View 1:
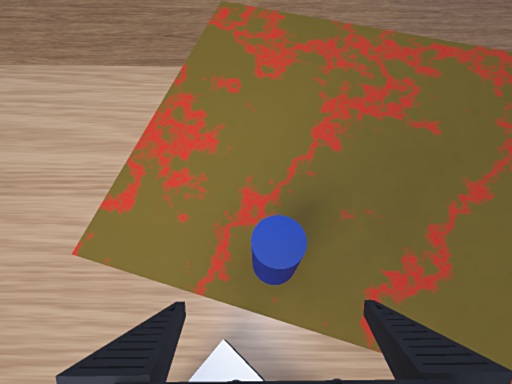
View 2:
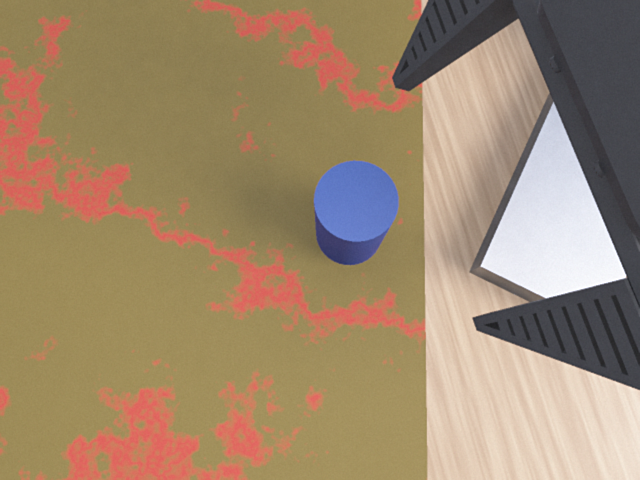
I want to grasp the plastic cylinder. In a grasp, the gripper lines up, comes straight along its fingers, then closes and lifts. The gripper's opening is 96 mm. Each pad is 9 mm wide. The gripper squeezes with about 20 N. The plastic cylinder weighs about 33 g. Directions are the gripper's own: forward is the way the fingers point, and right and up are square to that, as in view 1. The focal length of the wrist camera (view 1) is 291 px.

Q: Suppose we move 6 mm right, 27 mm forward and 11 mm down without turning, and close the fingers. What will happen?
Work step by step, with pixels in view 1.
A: Open fingertips: (205, 298) and (355, 296)
Their height above the table: 9 mm
Way in: clear.
Between the pads: nothing. They close 7 mm to the side of it.
Answer: The fingers miss it, and close on air.

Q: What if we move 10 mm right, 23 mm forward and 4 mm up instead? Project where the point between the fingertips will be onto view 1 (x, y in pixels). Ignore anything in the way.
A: (288, 279)

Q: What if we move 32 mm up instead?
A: (275, 252)

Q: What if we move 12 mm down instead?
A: (274, 328)
